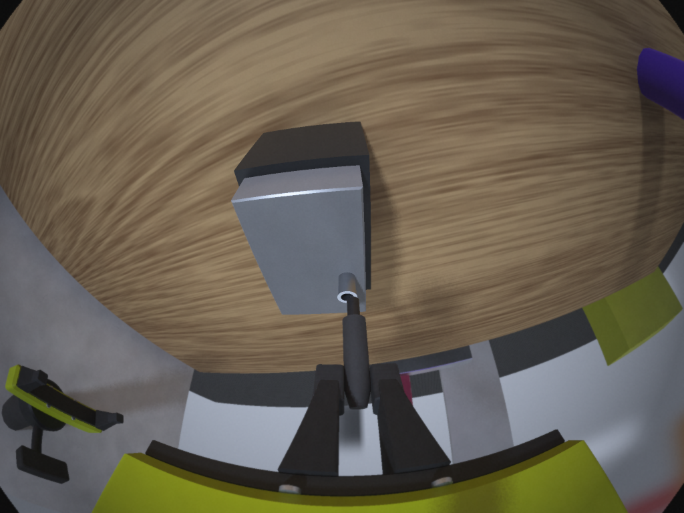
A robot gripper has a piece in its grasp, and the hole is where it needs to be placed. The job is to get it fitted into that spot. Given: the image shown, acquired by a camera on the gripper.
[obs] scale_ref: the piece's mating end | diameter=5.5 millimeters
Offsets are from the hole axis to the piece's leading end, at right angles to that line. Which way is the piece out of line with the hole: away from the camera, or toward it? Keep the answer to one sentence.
It is out of line toward the camera.
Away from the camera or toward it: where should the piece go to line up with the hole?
Away from it
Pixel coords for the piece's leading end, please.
[352, 298]
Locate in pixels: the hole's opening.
[347, 297]
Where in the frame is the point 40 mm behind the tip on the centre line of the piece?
[357, 386]
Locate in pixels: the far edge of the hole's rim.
[347, 300]
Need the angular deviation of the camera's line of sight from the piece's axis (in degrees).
56 deg
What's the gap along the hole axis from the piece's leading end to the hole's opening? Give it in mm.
5.4 mm
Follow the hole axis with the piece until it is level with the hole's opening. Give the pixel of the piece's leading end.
[352, 289]
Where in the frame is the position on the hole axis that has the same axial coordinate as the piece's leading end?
[347, 306]
